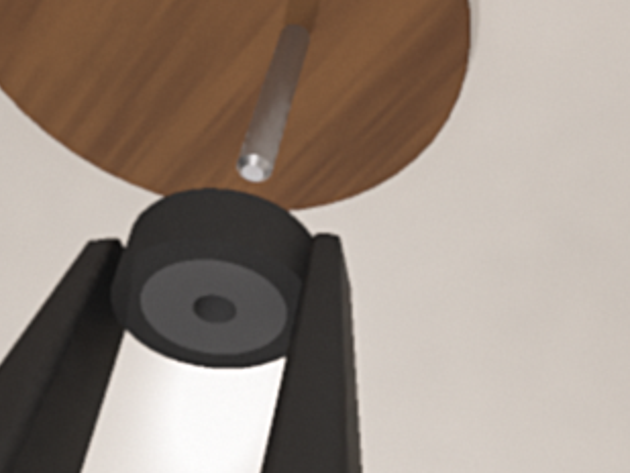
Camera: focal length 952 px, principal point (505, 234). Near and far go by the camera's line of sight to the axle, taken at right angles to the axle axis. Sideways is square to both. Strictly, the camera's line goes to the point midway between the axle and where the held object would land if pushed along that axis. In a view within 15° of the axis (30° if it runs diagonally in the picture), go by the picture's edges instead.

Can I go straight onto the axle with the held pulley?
No. Tilt the held pulley's back end 3.5 degrees left, pivoting on its leading end. Then guide it straight on.
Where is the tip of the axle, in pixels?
(252, 172)
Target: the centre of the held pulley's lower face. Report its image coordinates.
(226, 254)
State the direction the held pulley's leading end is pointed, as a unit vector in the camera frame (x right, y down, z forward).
[-0.05, -0.70, 0.72]
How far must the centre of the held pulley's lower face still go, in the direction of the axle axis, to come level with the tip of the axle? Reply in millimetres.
20.7 mm
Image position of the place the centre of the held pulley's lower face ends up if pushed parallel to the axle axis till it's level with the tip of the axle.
(252, 172)
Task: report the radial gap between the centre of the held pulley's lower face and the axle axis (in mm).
0.0
